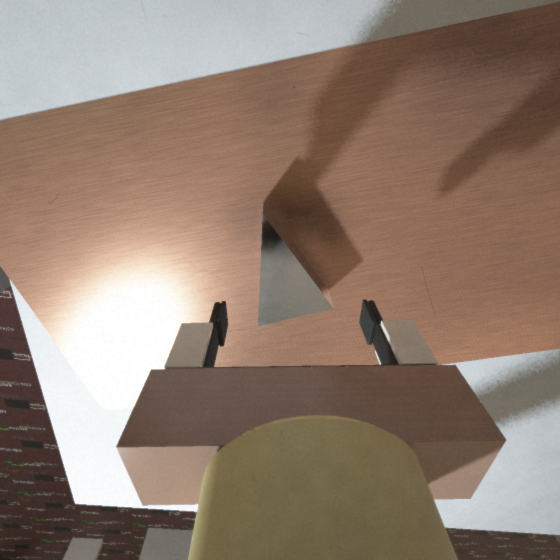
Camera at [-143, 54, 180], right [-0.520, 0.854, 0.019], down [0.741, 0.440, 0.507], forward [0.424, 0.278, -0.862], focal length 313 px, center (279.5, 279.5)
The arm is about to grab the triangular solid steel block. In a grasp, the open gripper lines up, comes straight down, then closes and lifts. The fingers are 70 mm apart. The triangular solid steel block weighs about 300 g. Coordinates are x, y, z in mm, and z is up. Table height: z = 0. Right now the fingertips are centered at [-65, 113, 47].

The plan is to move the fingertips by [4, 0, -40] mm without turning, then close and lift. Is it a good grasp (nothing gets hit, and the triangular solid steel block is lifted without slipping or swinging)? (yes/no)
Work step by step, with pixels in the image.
Open fingertips: [232, 279] and [341, 278]
Their height above the table: 8 mm
Way in: clear.
The fingers overlap it by 14 mm from their tips.
Width at the pads: 40 mm
Once gripped, the pads press on it about 20° from head-on.
Weight: about 300 g
Center of mass: [285, 278], 3 mm horizontally from the middle of where it's gripped
The pads can hold that.
Answer: yes

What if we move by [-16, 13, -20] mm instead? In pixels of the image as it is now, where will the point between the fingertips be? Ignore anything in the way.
[326, 281]
